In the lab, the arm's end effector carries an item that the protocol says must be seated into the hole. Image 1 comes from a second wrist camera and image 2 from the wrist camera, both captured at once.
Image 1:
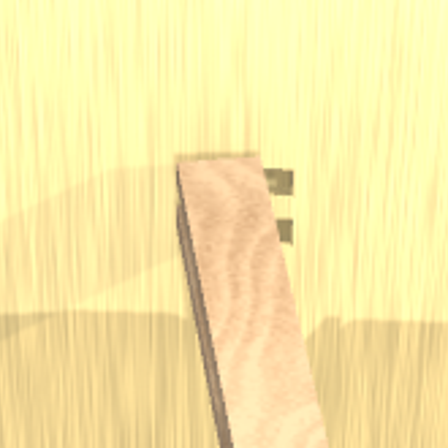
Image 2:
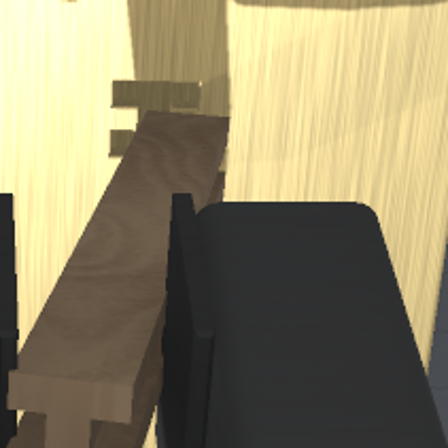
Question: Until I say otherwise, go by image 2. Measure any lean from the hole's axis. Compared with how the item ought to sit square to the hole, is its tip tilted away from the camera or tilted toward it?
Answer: Away from the camera
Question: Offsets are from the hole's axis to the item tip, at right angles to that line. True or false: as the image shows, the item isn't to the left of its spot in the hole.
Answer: True
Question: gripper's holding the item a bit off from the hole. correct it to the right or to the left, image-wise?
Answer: to the left
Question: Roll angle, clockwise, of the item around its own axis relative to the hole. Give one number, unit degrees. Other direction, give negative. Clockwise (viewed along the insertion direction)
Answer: 0
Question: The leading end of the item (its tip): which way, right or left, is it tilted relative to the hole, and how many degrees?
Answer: Right, 8°
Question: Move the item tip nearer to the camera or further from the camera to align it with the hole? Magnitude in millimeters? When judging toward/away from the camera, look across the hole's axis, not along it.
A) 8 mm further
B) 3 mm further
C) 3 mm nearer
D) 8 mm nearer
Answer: C
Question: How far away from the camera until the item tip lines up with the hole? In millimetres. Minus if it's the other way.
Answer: -3
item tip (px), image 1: (217, 191)
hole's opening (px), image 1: (249, 207)
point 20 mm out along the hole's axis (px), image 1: (249, 311)
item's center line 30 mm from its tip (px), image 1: (263, 406)
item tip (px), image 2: (185, 153)
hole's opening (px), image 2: (154, 120)
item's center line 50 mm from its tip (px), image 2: (117, 316)
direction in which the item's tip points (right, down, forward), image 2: [0.22, -0.28, 0.94]
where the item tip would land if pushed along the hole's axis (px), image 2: (185, 145)
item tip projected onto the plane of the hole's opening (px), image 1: (218, 182)
